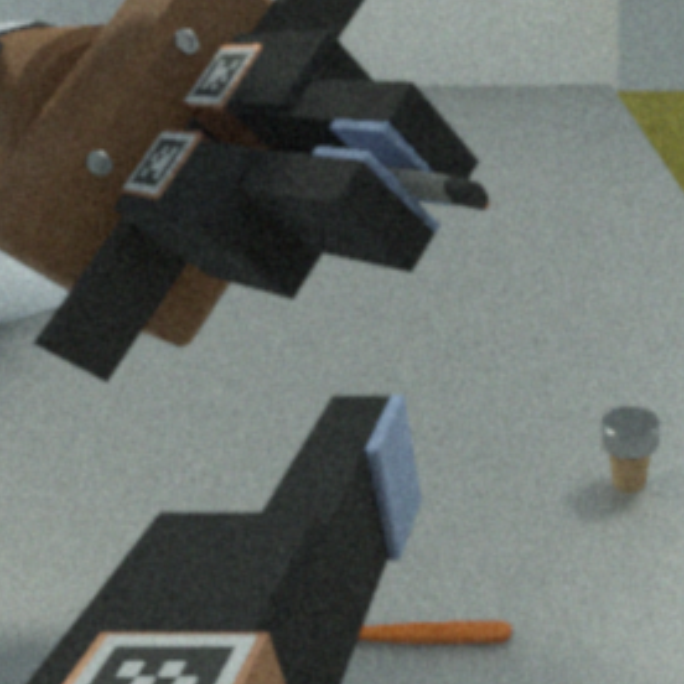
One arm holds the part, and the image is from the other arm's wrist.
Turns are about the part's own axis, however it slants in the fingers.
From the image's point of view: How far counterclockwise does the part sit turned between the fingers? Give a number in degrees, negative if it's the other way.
8

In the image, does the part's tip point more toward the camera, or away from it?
Toward
